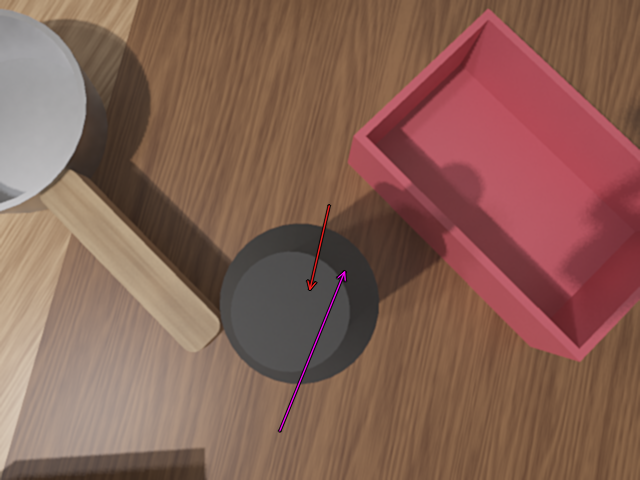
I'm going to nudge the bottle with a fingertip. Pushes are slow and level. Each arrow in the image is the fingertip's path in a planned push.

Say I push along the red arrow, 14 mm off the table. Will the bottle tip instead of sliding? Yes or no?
No
